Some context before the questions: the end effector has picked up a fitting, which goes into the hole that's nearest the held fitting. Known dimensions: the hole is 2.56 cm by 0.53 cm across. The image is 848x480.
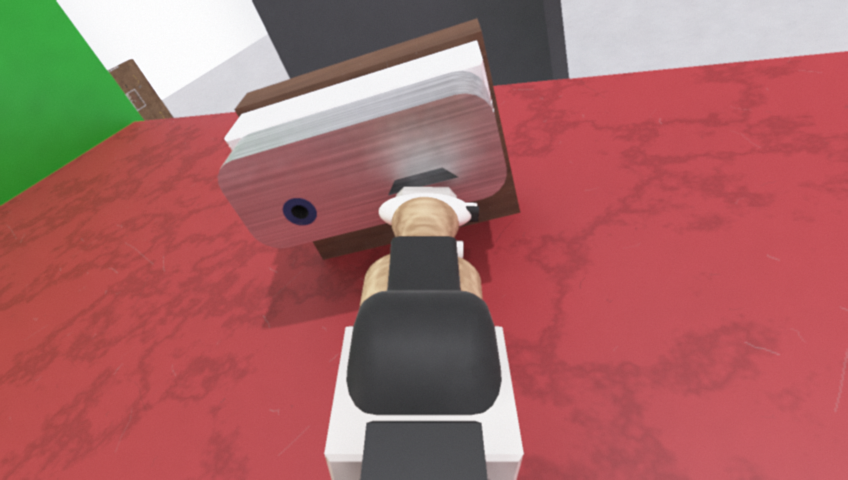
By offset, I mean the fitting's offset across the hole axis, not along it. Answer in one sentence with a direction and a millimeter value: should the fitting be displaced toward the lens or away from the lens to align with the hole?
It should be displaced 2.2 mm toward the lens.
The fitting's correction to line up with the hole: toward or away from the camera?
Toward
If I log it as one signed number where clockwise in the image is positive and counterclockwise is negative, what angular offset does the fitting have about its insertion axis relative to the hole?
17°
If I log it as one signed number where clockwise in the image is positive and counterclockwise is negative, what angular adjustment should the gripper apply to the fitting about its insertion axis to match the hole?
-17°
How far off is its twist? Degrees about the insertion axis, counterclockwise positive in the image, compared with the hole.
-17
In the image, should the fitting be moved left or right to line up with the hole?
Left
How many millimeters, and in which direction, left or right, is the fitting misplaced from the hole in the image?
2.0 mm, right
